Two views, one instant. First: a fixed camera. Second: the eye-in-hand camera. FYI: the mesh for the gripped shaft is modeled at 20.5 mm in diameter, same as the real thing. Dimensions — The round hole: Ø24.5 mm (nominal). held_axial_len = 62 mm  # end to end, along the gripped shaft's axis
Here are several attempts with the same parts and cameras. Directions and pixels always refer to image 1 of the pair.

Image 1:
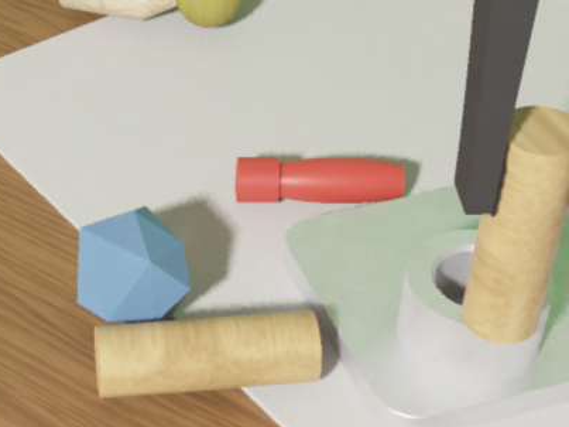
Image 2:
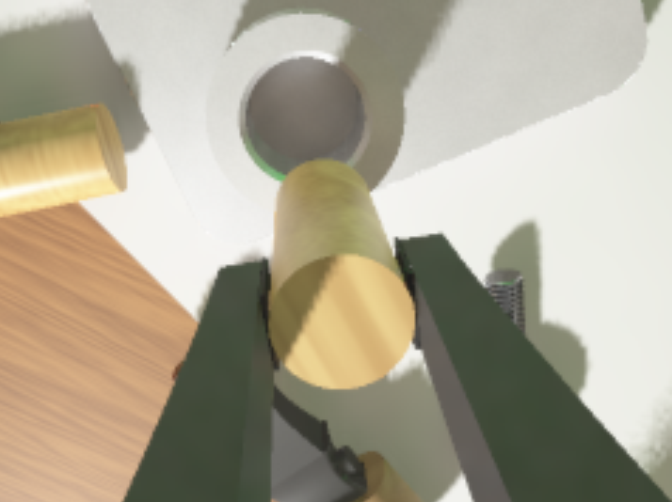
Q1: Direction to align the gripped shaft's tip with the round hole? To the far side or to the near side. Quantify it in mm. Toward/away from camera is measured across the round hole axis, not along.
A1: 16.4 mm to the far side
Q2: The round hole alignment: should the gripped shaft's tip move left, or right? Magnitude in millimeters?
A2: 7.5 mm left
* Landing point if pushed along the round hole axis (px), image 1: (498, 321)
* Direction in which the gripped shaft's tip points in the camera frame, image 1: [0.01, 0.72, 0.69]

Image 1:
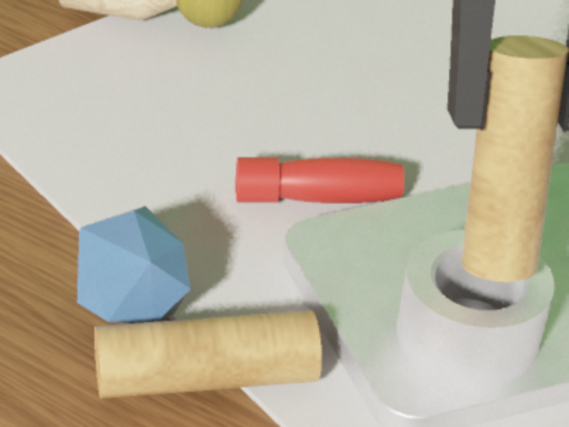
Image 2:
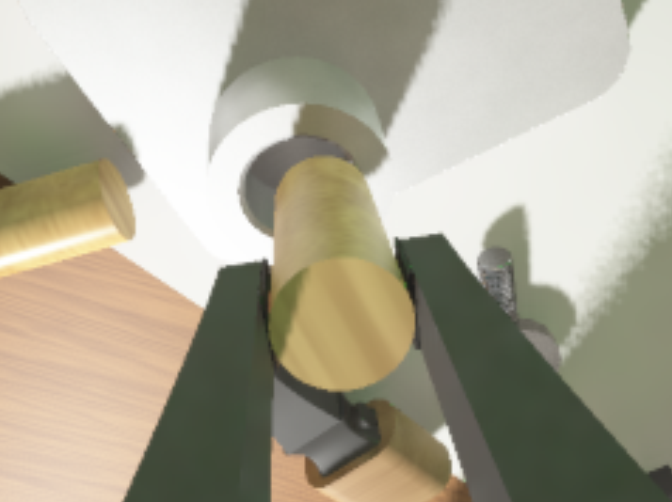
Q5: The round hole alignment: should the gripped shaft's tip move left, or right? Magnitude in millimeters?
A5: 4.4 mm left
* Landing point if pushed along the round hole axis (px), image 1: (496, 279)
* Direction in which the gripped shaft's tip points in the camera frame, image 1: [0.00, 0.89, 0.46]

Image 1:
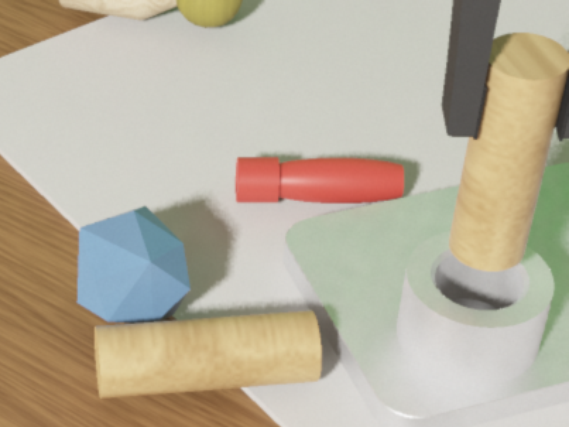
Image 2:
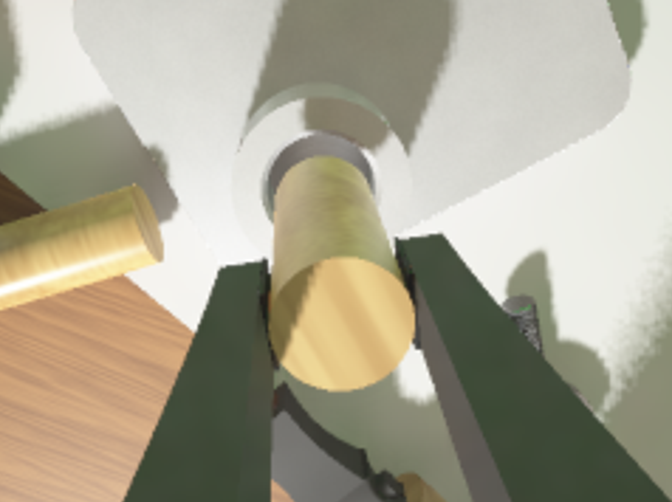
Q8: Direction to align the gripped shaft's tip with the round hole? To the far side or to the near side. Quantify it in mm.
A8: 0.0 mm
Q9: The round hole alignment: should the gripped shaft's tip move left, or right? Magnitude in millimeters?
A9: 0.0 mm
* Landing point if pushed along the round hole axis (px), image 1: (479, 276)
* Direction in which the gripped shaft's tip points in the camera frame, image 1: [0.01, 0.71, 0.70]
